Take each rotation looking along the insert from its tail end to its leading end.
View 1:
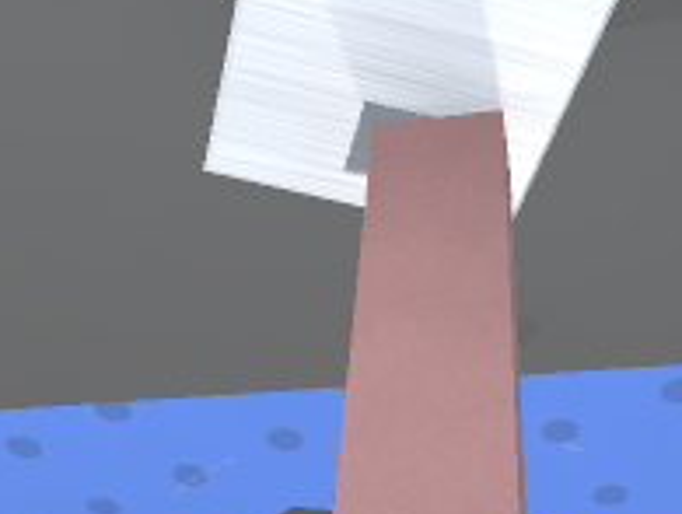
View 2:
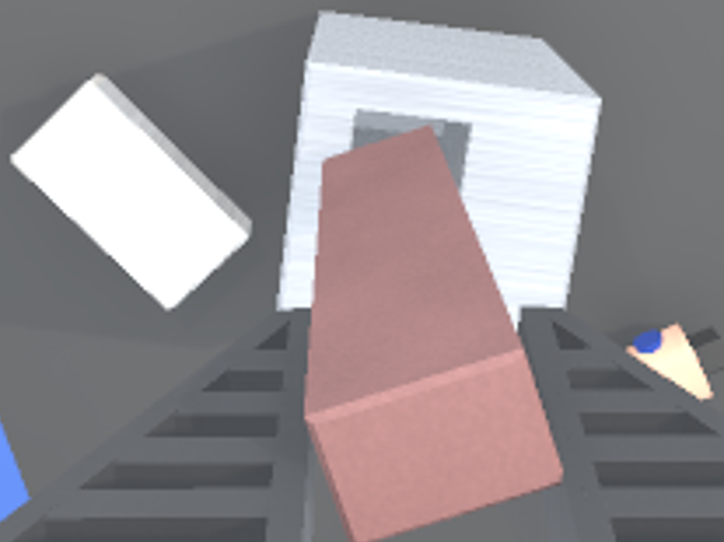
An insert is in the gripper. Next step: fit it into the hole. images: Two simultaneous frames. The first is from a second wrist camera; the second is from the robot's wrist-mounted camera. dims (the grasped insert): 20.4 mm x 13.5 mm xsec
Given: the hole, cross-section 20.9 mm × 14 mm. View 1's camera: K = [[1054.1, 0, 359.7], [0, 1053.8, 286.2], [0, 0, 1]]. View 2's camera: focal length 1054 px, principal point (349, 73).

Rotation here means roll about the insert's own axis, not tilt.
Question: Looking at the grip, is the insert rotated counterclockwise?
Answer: Yes
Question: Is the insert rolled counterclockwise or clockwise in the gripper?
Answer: Counterclockwise
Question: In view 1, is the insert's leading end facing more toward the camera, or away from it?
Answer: Away
